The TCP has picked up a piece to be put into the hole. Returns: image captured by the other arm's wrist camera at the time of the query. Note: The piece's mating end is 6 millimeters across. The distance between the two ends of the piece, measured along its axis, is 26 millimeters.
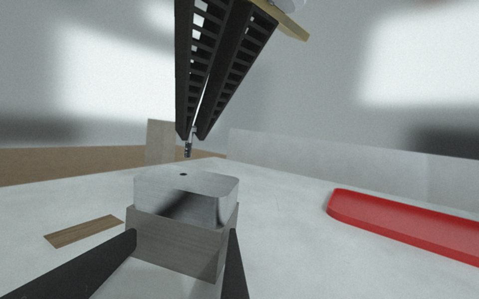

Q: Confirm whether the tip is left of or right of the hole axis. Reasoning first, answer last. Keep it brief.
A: Tip at (187,157), hole at (183,174)
Gap along the axis ≈ 13.8 mm
Pushed straight in, it lands at (186,173)
Its miss has a component of 2.7 px right
Scale that way ≈ 1.28 px/mm
Offset = 2.7 / 1.28 = 2.1 mm
So: Right

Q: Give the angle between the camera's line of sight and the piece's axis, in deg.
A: 74°

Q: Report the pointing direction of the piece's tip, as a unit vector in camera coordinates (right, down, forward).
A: [-0.16, 0.97, 0.20]

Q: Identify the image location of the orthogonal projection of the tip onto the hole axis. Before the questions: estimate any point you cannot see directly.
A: (184,157)
